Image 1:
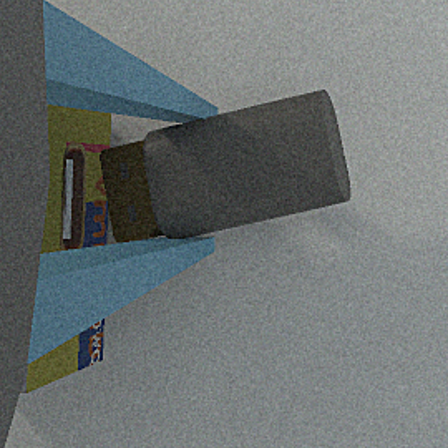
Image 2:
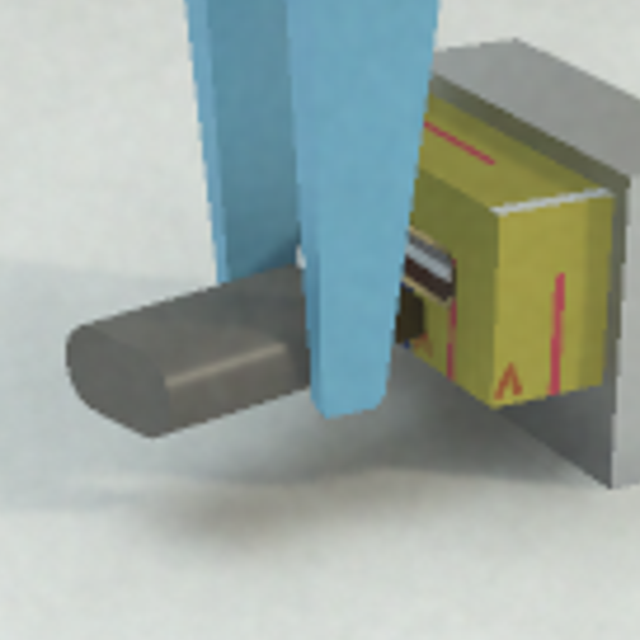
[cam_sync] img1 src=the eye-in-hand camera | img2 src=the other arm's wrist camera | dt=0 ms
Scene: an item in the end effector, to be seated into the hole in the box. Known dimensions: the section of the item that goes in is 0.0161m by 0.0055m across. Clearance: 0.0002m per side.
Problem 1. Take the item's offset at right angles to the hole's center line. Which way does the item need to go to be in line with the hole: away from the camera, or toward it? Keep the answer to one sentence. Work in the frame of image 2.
It needs to go toward the camera.
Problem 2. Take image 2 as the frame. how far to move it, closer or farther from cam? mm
closer, 1 mm
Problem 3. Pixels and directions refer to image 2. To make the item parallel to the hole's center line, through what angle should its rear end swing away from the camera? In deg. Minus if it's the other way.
11.8
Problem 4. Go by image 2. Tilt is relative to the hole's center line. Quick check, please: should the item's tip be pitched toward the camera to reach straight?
Yes
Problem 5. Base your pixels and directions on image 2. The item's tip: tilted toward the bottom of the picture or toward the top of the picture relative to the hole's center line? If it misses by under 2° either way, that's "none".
up
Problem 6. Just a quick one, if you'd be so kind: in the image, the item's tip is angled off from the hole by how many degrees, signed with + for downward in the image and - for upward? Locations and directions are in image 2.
-4.9°
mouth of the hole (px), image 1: (73, 199)
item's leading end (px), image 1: (113, 196)
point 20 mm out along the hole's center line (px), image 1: (190, 200)
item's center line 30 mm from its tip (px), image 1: (283, 157)
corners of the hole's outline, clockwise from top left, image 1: (66, 147), (84, 149), (80, 248), (62, 251)
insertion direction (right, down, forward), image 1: [-0.99, 0.01, 0.15]
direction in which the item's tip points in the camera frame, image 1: [-0.96, 0.23, 0.13]
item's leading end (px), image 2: (381, 299)
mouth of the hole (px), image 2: (416, 259)
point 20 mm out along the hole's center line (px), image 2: (266, 287)
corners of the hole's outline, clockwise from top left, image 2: (382, 214), (453, 258), (451, 305), (381, 259)
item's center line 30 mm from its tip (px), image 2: (181, 361)
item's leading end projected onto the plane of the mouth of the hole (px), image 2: (416, 292)
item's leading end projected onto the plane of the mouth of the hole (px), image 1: (86, 196)
